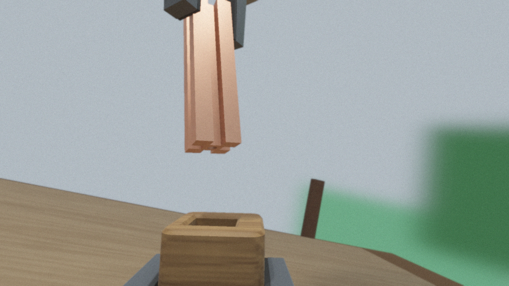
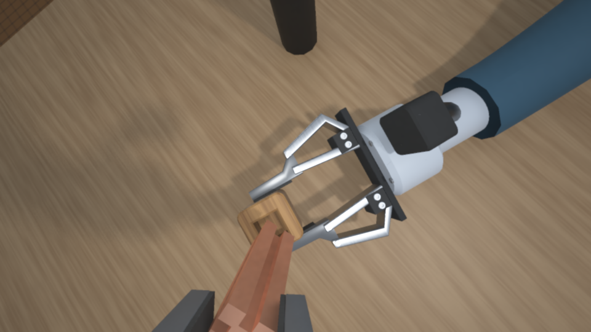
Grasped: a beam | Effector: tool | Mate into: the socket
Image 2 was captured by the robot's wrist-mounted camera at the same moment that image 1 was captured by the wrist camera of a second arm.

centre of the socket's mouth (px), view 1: (213, 219)
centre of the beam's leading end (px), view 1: (212, 147)
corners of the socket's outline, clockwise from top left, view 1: (184, 224), (196, 214), (237, 215), (234, 225)
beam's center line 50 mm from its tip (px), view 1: (208, 53)
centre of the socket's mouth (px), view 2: (271, 229)
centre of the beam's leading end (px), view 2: (272, 240)
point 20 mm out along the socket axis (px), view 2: (268, 236)
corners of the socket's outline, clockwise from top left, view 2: (252, 223), (276, 210), (289, 234), (265, 247)
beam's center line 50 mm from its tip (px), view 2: (255, 289)
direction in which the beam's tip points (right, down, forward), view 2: [0.09, -0.17, 0.98]
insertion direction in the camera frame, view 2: [0.01, 0.01, 1.00]
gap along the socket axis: 32 mm
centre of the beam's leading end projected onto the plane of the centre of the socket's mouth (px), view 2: (275, 228)
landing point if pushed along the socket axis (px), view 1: (208, 221)
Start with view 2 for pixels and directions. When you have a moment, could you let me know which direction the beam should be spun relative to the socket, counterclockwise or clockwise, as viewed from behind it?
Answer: Clockwise
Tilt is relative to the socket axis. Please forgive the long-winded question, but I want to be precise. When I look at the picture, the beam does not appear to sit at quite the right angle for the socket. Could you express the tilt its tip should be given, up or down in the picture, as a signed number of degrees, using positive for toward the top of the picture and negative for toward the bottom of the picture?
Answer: -10°
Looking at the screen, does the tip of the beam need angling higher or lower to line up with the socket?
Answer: Lower
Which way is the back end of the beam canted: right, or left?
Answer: It's canted left.
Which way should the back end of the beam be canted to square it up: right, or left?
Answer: It should be canted right.
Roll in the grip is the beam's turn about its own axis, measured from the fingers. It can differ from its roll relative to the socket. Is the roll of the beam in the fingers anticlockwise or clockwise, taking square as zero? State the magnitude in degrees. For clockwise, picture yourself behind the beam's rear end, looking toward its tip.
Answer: clockwise, 29°
